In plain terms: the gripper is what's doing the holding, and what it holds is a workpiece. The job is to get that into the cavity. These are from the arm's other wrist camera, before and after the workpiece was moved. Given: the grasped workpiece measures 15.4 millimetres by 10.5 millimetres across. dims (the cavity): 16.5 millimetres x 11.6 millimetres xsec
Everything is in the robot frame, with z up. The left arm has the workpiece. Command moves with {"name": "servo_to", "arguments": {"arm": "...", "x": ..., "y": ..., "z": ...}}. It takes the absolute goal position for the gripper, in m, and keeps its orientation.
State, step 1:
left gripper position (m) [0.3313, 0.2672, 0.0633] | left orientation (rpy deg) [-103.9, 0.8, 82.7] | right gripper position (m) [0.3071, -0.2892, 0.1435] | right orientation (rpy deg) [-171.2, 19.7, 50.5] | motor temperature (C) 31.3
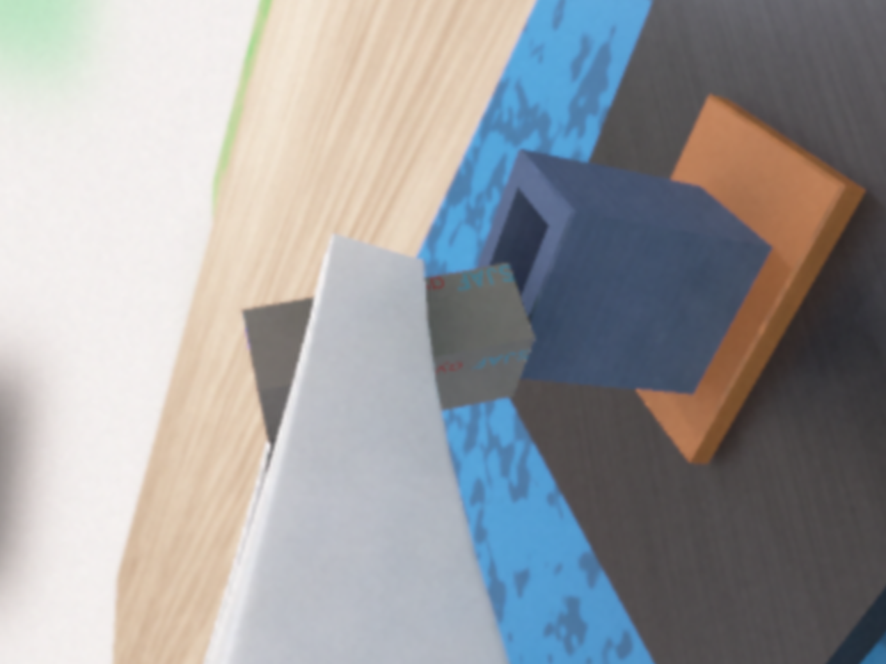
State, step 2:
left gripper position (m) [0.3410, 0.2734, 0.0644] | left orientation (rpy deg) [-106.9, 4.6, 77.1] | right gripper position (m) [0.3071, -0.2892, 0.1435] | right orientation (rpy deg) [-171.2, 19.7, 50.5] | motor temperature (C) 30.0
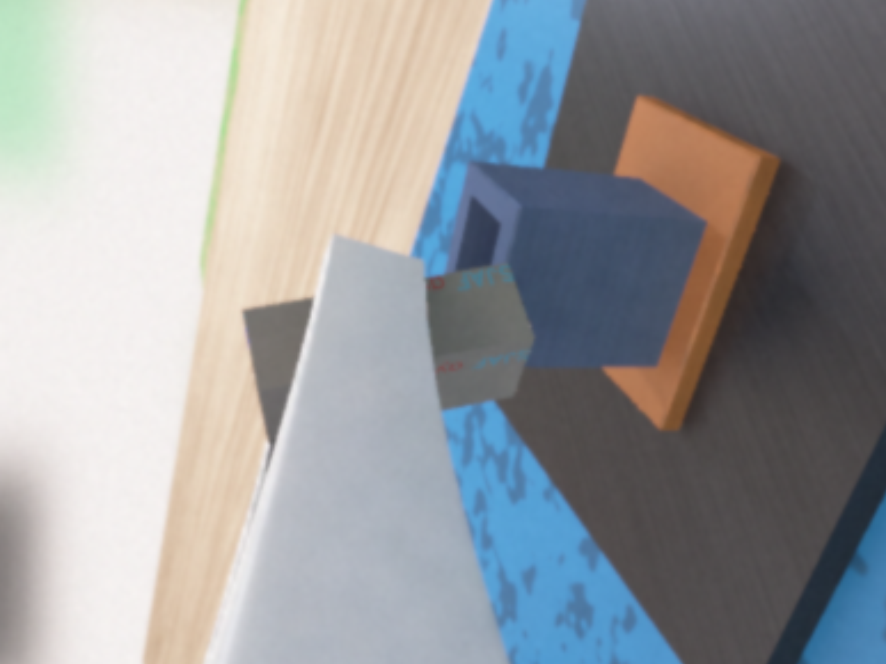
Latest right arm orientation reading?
[-171.2, 19.7, 50.5]
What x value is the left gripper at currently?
0.3410 m
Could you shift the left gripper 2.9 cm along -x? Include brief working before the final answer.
Now at [0.3410, 0.2734, 0.0644]
Move by [-0.0290, 0.0000, 0.0000]
x: 0.3410 - 0.0290 = 0.3120
y: 0.2734 + 0.0000 = 0.2734
z: 0.0644 + 0.0000 = 0.0644
So: {"name": "servo_to", "arguments": {"arm": "left", "x": 0.3120, "y": 0.2734, "z": 0.0644}}
